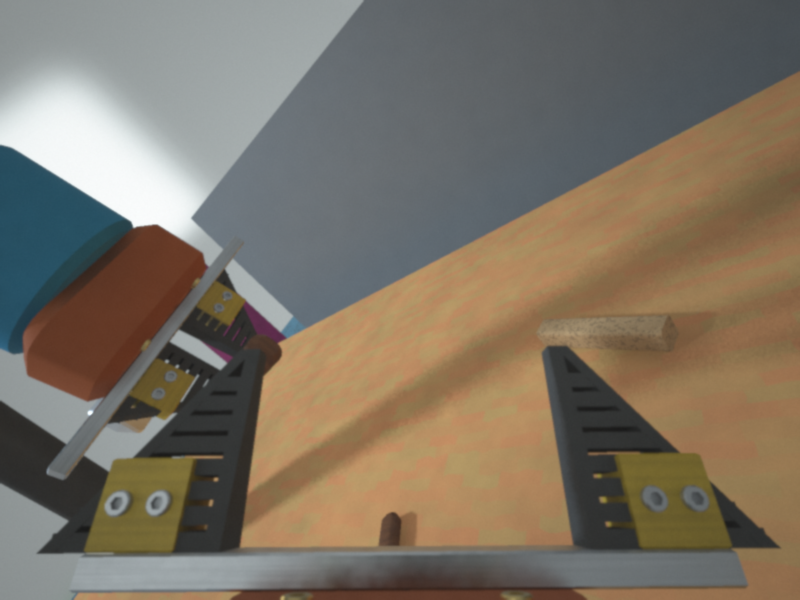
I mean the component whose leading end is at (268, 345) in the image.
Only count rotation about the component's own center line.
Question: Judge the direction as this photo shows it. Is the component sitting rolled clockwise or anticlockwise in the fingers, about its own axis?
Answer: clockwise
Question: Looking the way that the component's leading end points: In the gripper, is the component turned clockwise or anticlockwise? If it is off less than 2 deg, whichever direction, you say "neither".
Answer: anticlockwise
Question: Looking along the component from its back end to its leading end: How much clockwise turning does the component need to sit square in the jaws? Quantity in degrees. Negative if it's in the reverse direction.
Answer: 9
